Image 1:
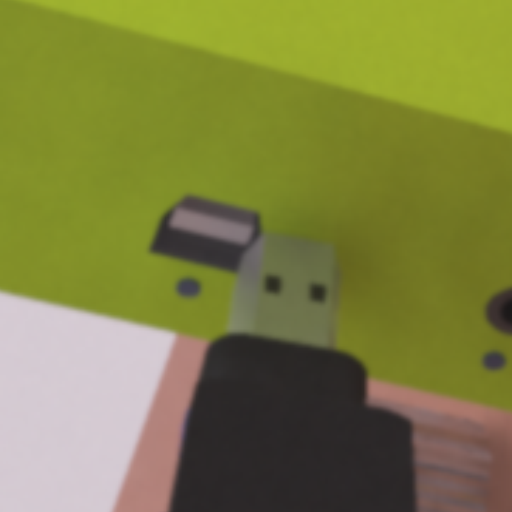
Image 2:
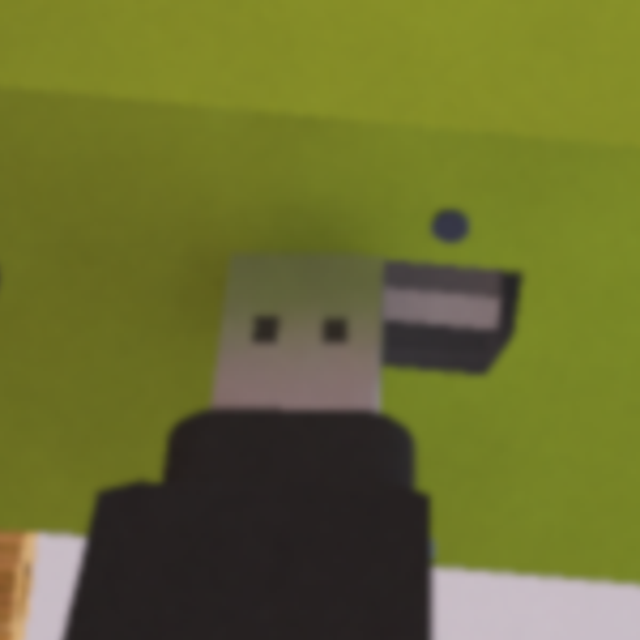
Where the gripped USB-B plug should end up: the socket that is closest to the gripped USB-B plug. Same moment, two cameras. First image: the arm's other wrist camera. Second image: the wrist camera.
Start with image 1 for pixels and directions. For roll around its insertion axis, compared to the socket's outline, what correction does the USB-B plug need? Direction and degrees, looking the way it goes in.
Clockwise 5°

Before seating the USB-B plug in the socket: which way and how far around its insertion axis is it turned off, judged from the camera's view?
counterclockwise 5°

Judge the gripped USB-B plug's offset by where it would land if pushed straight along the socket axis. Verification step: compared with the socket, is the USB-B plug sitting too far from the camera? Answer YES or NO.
YES

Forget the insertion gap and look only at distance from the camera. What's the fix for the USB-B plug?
Move it toward the camera.

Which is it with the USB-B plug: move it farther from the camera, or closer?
Move it closer to the camera, 2.4 mm.

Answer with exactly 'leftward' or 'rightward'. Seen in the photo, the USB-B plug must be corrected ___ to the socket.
leftward

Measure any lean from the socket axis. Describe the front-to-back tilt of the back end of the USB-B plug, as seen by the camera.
Leaning toward the camera

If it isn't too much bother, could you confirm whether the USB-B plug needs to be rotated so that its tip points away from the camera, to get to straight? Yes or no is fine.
No
